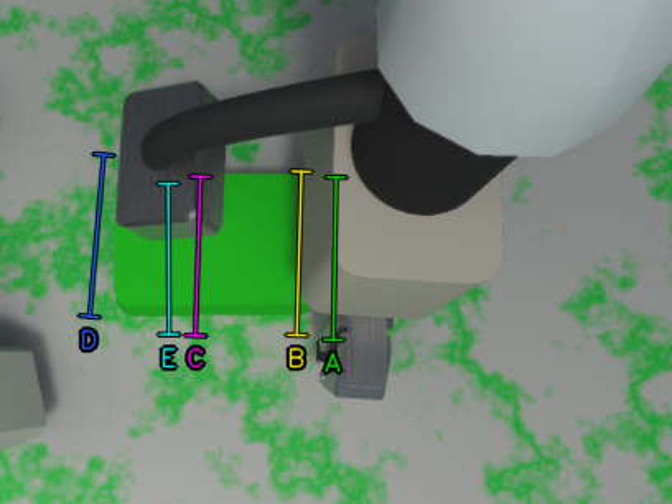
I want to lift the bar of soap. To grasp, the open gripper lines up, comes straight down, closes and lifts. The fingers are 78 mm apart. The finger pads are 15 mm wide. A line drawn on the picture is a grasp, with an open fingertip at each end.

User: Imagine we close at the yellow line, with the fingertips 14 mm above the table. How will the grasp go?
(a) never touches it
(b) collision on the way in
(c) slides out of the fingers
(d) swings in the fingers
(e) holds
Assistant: e
